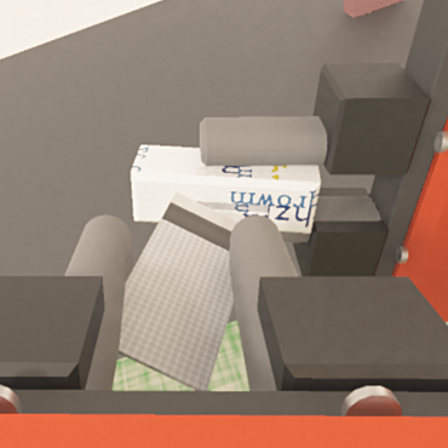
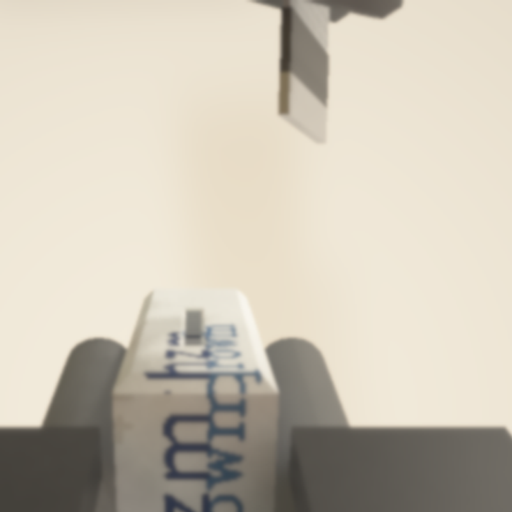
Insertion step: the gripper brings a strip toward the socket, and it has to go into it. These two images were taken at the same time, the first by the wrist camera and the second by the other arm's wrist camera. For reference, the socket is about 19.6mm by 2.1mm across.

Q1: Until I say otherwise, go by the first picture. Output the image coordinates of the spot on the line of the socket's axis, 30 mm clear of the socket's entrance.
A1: (221, 284)
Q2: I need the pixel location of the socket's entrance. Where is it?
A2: (229, 207)
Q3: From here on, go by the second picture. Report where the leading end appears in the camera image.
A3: (304, 130)
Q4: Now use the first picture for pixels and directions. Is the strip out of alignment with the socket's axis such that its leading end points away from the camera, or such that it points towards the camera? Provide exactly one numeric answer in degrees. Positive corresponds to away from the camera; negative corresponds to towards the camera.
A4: 0
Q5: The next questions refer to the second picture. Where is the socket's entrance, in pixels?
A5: (193, 324)
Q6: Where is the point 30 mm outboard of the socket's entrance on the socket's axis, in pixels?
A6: (192, 42)
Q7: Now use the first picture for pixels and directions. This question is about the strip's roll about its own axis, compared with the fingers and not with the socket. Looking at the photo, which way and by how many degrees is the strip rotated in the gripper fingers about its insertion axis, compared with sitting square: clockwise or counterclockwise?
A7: clockwise, 21°
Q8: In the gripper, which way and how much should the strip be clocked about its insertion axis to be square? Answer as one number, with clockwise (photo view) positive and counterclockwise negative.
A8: -21°
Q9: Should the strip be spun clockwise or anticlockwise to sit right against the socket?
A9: anticlockwise
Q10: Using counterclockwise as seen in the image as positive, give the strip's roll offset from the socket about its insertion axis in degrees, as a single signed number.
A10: -21
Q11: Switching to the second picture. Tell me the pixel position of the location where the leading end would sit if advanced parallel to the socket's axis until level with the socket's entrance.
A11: (295, 319)
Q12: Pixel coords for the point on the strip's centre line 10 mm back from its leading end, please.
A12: (307, 34)
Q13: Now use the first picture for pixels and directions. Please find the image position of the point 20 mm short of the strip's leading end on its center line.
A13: (190, 271)
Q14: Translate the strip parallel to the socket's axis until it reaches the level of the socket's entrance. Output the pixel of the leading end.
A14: (221, 163)
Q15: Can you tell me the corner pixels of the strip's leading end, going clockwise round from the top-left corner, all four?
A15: (175, 191), (255, 230), (253, 234), (173, 195)
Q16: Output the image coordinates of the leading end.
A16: (214, 213)
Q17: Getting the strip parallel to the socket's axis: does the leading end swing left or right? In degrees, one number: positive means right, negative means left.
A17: -9
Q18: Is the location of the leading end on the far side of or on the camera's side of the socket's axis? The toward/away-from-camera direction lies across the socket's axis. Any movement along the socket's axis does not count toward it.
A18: camera's side
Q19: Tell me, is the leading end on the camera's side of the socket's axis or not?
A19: yes
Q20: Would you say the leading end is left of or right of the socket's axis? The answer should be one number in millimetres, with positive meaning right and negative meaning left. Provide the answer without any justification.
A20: -3.3
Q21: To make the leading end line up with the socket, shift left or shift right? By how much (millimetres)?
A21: 3.3 mm right
